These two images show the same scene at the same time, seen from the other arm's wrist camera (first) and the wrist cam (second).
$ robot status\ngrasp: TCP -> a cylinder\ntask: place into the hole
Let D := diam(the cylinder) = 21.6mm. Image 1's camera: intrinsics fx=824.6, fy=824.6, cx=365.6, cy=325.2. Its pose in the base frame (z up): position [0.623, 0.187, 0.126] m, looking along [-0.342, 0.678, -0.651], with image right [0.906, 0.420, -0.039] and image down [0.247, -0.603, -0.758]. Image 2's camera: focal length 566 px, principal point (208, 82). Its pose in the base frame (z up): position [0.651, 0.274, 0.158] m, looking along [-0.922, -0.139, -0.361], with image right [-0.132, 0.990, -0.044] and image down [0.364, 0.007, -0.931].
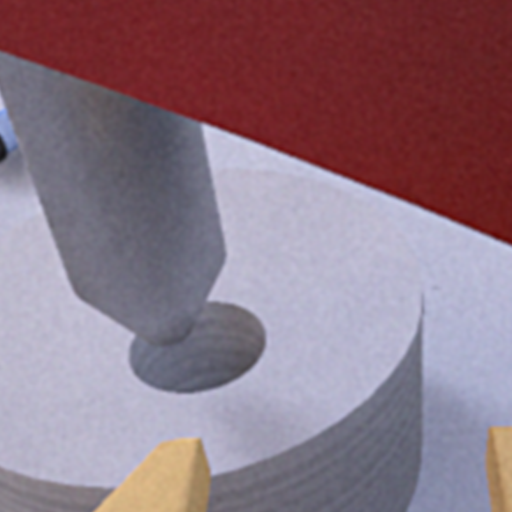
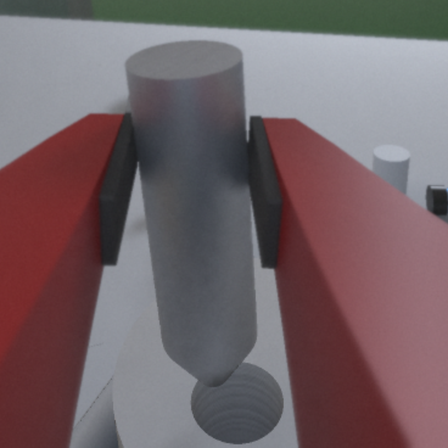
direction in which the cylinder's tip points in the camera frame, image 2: [0.07, 0.93, 0.36]
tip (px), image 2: (213, 374)
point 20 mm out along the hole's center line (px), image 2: (234, 334)
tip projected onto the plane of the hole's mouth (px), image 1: (176, 365)
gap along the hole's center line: 7.1 mm
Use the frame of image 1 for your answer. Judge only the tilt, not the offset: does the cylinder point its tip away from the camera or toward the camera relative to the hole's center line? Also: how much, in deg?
1 deg away
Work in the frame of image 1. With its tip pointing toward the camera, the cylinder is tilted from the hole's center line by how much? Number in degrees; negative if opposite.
-1
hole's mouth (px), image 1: (198, 344)
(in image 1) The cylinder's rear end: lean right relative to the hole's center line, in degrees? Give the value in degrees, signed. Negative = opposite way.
-1
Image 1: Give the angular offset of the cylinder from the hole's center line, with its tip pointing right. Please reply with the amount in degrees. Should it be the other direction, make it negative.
1
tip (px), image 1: (168, 330)
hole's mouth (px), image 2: (237, 399)
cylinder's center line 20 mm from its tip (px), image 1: (136, 219)
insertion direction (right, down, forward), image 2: [0.04, 0.93, 0.36]
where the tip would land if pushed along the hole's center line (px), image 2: (214, 396)
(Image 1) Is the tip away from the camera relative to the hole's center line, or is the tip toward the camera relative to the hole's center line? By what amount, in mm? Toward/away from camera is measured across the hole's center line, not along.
3.6 mm toward
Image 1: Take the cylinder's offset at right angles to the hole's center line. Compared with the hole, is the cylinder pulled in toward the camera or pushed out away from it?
Pulled in
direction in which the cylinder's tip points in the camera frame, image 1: [0.04, 0.74, 0.67]
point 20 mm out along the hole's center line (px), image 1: (174, 240)
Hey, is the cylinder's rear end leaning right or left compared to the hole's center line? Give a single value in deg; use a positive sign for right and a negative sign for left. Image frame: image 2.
-2
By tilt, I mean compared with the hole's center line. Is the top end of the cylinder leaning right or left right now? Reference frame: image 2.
Left
